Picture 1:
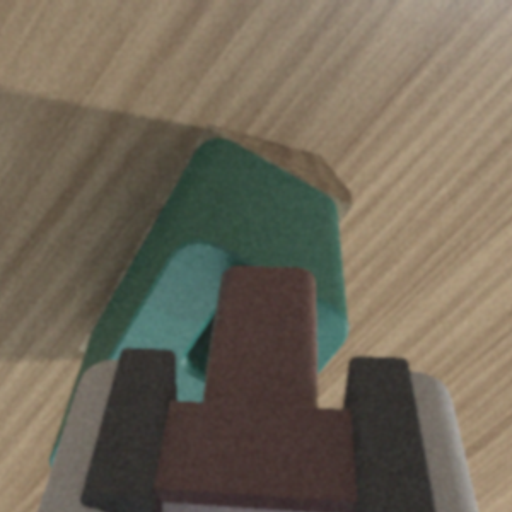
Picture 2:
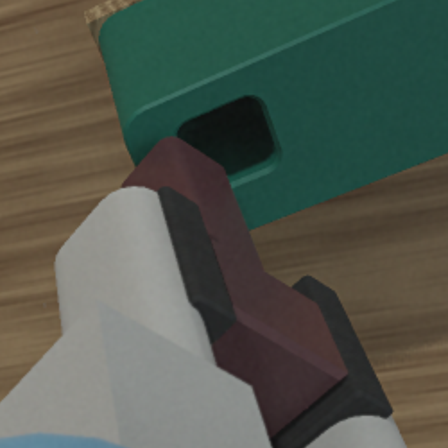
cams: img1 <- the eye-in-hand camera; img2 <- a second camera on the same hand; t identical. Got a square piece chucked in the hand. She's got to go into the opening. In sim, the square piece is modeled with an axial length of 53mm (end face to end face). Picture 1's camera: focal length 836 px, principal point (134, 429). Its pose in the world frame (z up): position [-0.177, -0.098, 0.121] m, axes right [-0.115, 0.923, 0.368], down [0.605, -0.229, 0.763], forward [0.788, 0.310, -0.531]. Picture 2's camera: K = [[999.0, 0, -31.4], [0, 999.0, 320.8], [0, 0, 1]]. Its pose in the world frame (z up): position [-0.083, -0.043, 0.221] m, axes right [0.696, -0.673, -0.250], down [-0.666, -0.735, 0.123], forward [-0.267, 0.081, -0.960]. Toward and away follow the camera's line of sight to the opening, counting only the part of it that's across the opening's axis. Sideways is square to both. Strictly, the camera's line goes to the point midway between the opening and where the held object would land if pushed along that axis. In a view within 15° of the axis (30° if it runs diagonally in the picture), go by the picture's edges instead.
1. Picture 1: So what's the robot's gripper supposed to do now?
Turn the square piece 30 deg clockwise, as seen from its tail end. Move the square piece 3.7 mm to the left and 10.0 mm further from the camera. Then slide it straight in.
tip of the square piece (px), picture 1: (265, 308)
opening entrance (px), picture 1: (238, 355)
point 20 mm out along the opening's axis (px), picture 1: (232, 432)
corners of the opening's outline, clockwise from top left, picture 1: (223, 302), (301, 343), (253, 403), (179, 366)
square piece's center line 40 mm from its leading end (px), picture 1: (255, 484)
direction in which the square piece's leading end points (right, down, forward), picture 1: [0.15, -0.63, 0.76]
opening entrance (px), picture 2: (227, 147)
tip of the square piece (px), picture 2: (172, 183)
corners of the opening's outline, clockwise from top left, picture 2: (172, 129), (257, 93), (281, 164), (200, 197)
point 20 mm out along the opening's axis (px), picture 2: (254, 209)
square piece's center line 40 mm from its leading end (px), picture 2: (218, 330)
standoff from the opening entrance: 1.5 mm
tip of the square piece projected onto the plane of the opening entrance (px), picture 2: (171, 178)
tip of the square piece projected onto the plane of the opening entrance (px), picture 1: (266, 303)
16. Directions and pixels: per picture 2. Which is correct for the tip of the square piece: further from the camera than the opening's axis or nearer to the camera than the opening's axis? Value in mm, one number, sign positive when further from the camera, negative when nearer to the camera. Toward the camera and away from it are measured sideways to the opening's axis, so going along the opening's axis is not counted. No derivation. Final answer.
1.8
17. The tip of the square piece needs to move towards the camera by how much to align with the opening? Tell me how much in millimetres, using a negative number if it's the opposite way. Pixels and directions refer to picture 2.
1.8
